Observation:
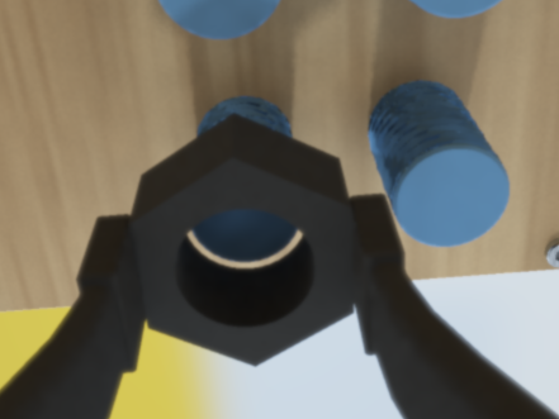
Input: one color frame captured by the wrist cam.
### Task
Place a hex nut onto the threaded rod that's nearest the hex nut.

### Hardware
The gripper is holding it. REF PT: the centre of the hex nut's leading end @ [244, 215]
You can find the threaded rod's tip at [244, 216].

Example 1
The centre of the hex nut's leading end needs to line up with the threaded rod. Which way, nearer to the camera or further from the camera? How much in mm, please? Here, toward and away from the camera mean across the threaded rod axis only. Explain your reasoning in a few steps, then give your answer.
Leading end at [244, 215], threaded rod at [244, 216]
Gap along the axis ≈ 0.2 mm
Pushed straight on, it lands at [244, 215]
Its miss has a component of 0.9 px nearer to the camera
Scale that way ≈ 5.22 px/mm
Offset = 0.9 / 5.22 = 0.2 mm
=> further, 0.2 mm
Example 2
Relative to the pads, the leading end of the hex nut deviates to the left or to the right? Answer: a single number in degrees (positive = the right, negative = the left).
0
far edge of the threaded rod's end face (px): [244, 261]
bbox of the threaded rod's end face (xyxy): [190, 167, 298, 261]
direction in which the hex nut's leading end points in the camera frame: [0.00, -0.51, 0.86]
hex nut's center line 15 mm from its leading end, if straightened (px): [245, 263]
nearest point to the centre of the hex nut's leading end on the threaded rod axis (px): [244, 216]
